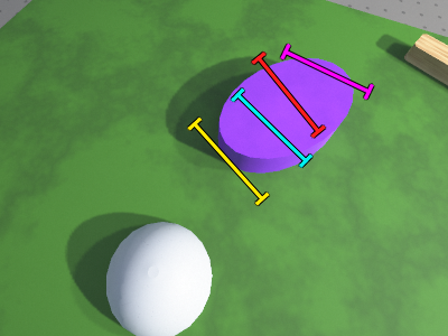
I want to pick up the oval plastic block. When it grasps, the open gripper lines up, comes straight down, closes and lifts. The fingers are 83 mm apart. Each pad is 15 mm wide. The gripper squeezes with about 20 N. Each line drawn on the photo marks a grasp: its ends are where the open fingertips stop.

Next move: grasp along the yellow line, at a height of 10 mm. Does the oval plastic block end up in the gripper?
No
